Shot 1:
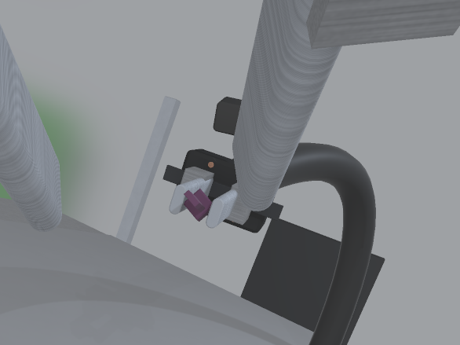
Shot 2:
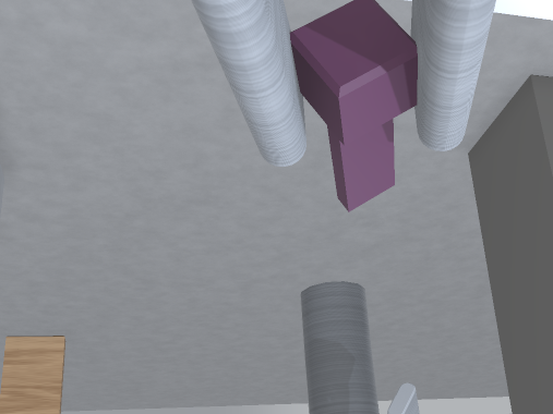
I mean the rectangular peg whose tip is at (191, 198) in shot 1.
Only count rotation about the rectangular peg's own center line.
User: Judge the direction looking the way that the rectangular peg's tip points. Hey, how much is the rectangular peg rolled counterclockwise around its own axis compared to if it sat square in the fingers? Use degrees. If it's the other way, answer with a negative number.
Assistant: 29.1
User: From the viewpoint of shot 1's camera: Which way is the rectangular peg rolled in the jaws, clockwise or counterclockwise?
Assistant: clockwise
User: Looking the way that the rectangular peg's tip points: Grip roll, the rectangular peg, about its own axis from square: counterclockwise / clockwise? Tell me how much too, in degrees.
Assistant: counterclockwise, 29.1°
